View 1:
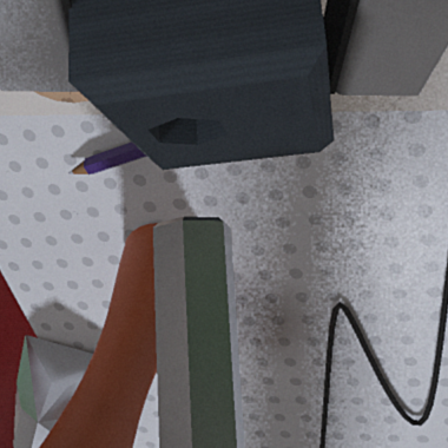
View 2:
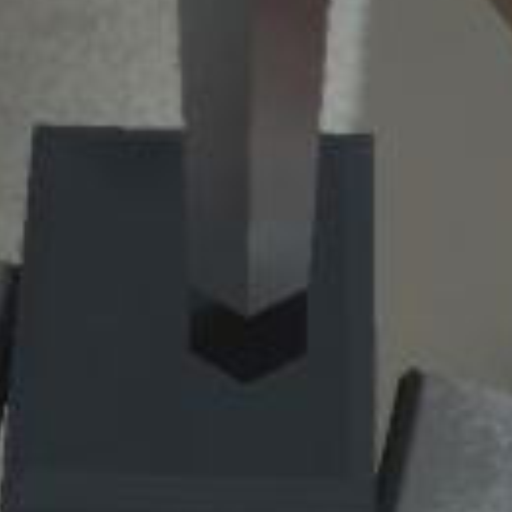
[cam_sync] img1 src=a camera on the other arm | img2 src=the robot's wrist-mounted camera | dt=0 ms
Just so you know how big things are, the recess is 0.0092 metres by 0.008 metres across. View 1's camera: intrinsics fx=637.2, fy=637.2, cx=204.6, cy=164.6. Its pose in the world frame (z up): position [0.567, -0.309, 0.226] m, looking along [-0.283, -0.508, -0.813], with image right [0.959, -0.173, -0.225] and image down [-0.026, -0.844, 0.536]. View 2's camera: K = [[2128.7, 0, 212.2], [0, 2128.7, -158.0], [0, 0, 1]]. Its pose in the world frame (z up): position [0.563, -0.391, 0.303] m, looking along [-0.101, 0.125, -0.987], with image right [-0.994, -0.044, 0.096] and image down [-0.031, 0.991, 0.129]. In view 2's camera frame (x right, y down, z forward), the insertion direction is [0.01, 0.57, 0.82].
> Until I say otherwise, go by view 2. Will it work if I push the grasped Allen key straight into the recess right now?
Yes. It's lined up and straight, so slide it straight in.
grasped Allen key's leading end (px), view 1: [192, 223]
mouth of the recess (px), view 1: [188, 132]
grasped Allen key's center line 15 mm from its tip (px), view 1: [199, 371]
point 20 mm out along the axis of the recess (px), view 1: [196, 317]
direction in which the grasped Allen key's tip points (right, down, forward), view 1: [-0.05, -0.96, 0.29]
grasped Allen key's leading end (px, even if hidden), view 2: [249, 255]
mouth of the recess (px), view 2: [247, 318]
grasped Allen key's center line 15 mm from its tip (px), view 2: [251, 148]
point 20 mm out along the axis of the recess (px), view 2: [250, 188]
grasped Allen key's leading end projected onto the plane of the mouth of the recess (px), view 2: [247, 318]
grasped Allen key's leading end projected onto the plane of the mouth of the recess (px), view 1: [188, 132]
